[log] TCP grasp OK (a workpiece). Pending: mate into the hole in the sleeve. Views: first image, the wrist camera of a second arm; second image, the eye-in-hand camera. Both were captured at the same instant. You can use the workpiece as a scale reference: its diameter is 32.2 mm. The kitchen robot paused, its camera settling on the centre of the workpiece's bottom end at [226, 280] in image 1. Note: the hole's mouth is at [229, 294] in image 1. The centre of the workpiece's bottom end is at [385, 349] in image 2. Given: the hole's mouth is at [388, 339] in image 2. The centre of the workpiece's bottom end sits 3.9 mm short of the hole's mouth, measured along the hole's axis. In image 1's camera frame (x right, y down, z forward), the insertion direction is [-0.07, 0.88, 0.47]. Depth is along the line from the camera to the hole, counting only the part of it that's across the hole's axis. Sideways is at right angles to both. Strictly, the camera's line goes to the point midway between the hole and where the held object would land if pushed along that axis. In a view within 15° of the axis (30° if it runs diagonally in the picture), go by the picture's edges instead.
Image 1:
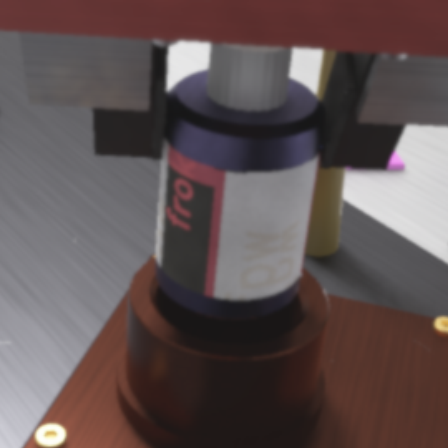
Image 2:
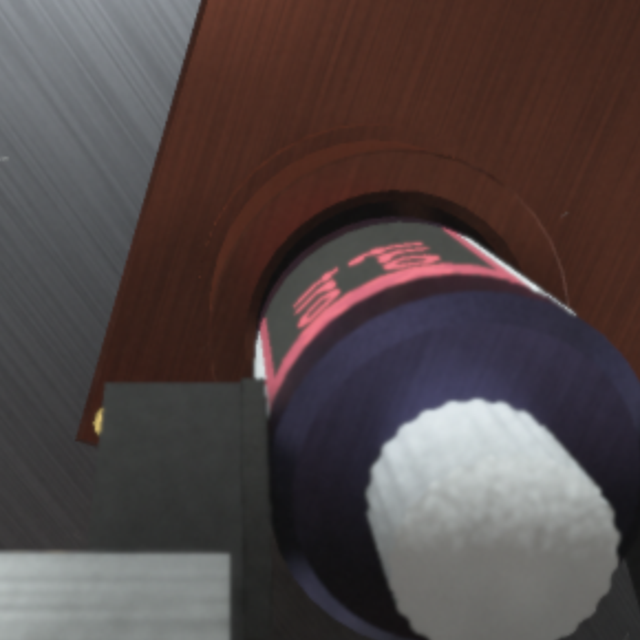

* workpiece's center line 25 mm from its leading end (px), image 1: [237, 183]
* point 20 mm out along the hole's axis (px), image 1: [237, 217]
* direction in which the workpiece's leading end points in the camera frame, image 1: [-0.07, 0.87, 0.49]
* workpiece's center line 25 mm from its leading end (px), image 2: [421, 414]
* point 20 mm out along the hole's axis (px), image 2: [415, 381]
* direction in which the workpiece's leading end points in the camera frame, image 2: [0.00, -0.39, 0.92]
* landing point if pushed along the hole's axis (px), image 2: [380, 342]
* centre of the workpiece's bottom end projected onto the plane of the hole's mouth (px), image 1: [225, 295]
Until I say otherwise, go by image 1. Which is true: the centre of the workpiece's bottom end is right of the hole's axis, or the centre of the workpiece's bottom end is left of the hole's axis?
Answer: left
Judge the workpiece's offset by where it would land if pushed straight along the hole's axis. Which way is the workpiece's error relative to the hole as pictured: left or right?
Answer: Left
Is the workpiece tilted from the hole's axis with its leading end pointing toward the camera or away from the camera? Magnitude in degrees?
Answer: 1 deg away
